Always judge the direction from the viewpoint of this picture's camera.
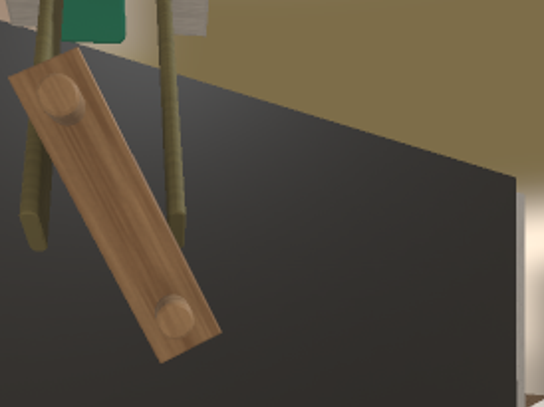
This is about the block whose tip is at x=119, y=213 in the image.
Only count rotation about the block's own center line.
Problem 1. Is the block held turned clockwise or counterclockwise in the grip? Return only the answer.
counterclockwise
